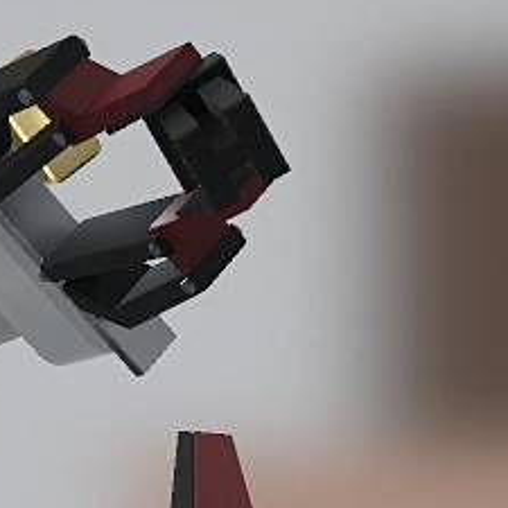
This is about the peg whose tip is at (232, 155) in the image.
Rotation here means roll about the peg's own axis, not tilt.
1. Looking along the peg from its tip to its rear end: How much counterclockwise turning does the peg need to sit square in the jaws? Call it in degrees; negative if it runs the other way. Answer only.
10
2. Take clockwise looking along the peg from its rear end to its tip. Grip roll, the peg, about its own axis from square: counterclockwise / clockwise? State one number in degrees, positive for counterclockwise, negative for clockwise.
10
